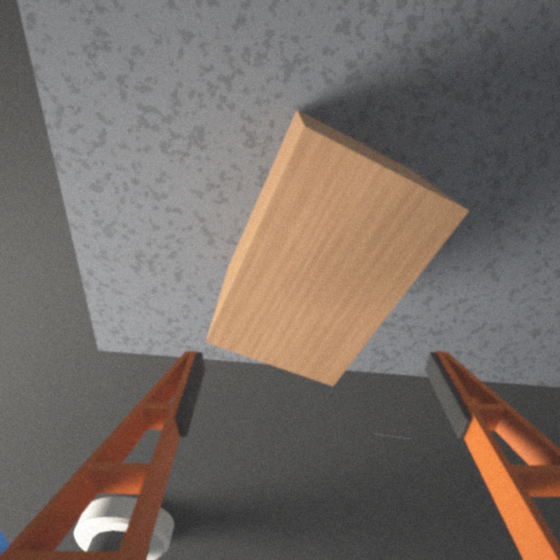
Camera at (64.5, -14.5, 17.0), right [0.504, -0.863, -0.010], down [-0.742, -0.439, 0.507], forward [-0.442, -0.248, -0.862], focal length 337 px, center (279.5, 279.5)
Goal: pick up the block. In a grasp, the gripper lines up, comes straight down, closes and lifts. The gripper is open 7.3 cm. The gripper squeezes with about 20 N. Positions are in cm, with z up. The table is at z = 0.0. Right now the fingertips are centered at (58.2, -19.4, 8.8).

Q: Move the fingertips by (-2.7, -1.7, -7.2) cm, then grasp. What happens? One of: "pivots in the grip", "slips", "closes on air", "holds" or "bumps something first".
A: slips
